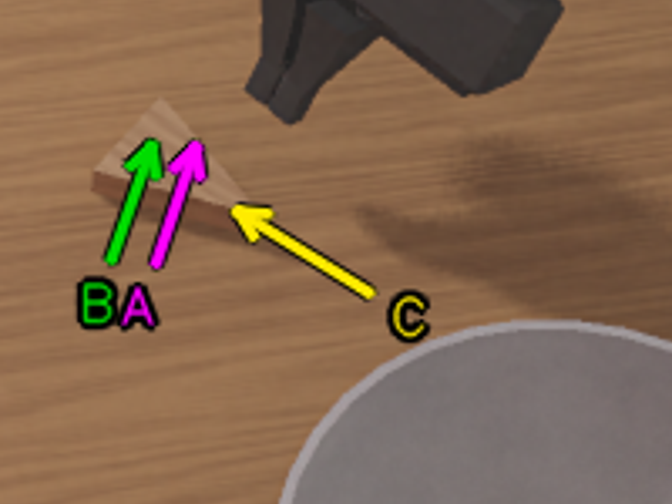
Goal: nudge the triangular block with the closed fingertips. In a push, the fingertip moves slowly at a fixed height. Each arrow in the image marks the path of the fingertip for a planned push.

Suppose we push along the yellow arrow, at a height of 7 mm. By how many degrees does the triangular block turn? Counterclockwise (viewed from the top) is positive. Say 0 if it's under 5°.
0
